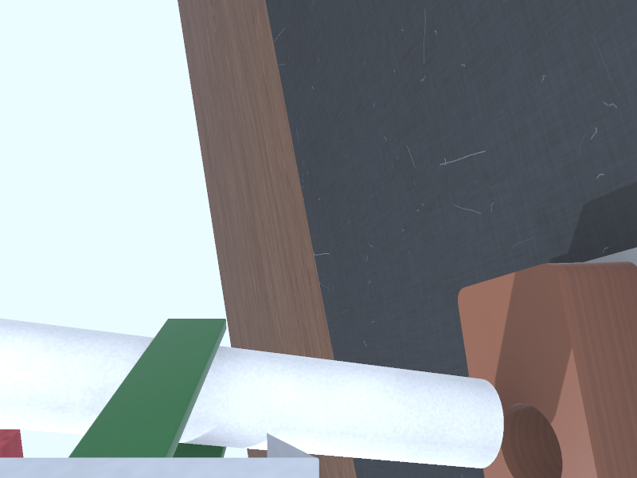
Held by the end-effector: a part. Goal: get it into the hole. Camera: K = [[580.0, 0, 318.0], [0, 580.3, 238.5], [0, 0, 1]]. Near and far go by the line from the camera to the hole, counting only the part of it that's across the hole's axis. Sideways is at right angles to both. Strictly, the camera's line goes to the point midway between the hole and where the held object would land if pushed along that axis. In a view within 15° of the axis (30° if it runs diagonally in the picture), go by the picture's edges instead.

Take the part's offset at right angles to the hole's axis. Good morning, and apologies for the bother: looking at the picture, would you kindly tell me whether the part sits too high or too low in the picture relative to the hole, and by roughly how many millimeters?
Too high, by 8.4 mm

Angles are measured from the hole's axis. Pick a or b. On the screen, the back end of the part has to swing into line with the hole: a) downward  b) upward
a

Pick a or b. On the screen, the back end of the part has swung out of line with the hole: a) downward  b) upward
b

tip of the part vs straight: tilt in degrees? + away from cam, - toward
-3°

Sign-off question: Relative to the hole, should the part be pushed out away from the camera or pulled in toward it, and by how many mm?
In toward the camera, 3.3 mm

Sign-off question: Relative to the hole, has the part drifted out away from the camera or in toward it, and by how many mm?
Out away from the camera, 3.3 mm
